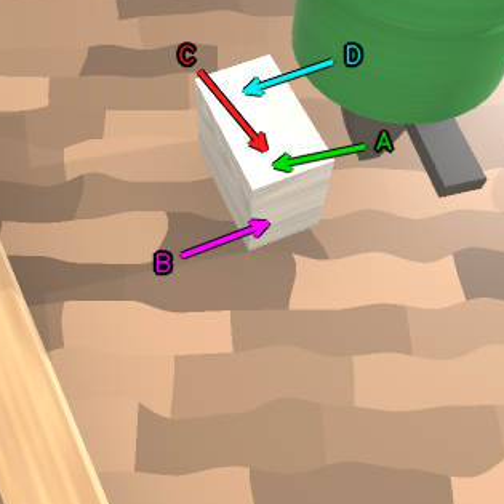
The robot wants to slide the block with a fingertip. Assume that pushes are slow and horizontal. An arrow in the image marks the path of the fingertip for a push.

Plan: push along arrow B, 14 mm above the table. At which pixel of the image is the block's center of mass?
(258, 154)

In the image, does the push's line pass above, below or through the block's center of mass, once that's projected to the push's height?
Below it

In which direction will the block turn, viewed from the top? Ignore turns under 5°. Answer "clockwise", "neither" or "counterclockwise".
counterclockwise
